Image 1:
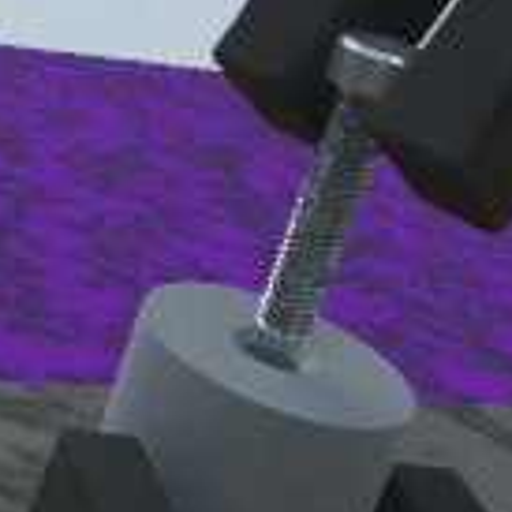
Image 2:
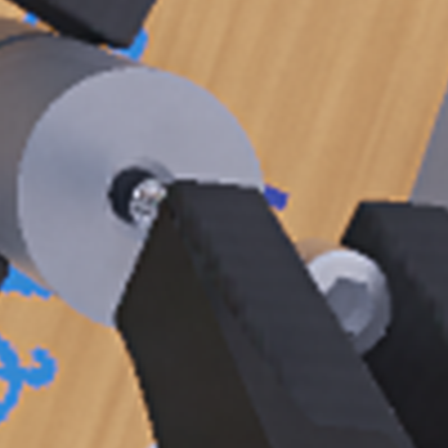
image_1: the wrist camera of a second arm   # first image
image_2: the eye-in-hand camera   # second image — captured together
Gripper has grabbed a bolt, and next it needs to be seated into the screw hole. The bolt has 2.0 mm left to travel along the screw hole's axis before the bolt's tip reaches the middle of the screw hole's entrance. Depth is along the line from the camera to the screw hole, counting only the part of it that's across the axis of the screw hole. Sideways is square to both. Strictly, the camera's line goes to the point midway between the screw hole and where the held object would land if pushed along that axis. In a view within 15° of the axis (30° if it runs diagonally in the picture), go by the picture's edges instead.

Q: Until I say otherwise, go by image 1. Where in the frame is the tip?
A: (282, 328)
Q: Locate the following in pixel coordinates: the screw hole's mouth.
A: (274, 350)
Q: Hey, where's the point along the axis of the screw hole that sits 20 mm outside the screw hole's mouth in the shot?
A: (360, 118)
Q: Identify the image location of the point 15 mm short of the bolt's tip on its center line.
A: (346, 154)
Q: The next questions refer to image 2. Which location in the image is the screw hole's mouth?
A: (141, 199)
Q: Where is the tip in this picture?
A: (154, 206)
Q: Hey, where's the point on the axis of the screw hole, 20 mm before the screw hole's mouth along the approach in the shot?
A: (293, 276)
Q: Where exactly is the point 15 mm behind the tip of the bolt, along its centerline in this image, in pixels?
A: (267, 263)
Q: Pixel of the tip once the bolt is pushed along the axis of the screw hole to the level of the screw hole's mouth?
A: (141, 199)
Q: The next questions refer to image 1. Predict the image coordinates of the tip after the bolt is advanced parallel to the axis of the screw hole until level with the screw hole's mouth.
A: (274, 350)
